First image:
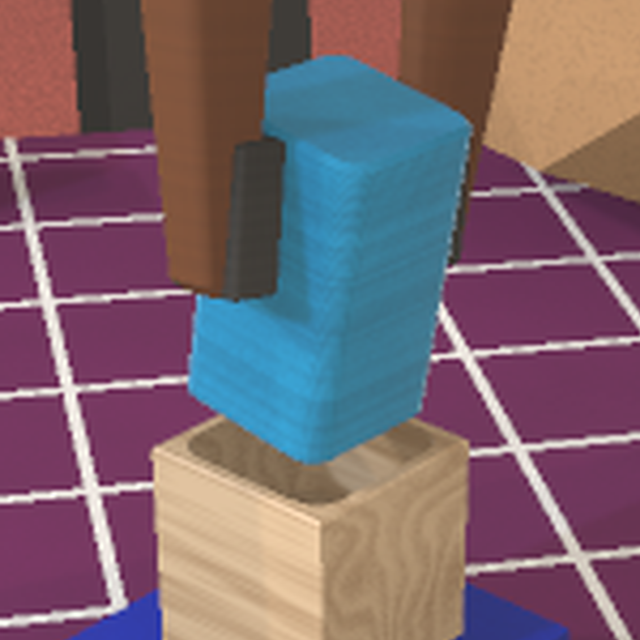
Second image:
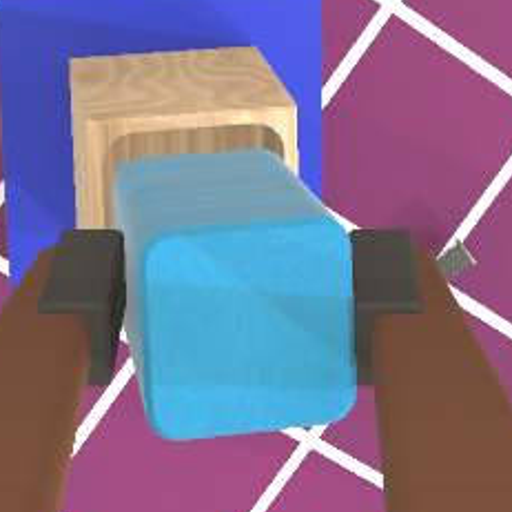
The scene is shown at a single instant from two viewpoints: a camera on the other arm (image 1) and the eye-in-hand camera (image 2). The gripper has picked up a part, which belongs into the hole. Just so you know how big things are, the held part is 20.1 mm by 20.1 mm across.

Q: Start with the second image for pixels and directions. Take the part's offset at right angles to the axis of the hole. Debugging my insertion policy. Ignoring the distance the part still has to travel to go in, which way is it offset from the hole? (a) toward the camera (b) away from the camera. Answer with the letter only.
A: b
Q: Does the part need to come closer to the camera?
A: Yes.
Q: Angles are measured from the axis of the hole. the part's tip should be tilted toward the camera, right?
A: yes
